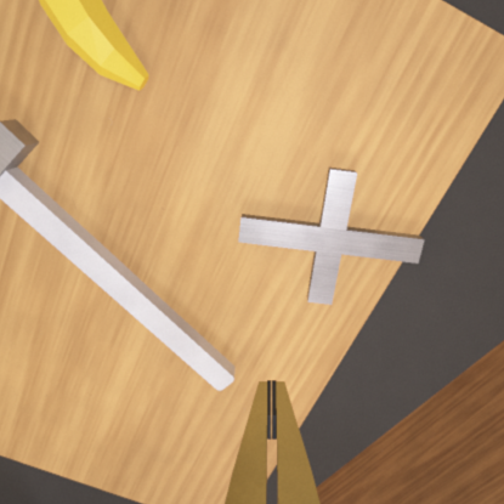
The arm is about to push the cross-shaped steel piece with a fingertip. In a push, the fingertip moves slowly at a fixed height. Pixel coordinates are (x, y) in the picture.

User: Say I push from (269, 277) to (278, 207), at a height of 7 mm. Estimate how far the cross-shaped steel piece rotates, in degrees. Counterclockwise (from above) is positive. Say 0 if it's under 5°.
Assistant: -26
